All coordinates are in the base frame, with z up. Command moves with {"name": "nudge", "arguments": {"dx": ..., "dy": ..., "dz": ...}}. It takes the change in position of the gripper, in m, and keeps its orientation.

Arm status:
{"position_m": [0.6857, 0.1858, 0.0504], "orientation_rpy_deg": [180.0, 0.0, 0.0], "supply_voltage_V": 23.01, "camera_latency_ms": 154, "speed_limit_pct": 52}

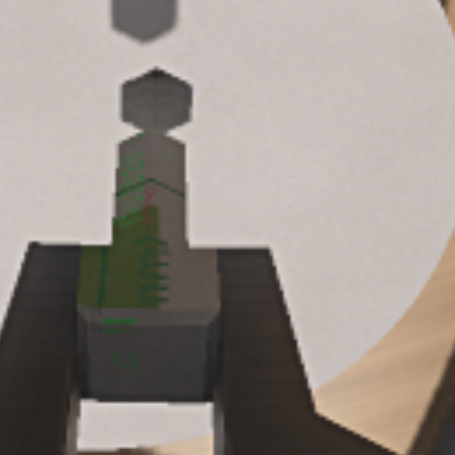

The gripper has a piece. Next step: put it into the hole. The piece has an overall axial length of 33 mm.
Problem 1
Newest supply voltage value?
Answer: 23.01 V

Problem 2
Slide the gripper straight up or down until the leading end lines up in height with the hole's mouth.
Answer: {"name": "nudge", "arguments": {"dx": 0.0000, "dy": 0.0000, "dz": -0.0116}}
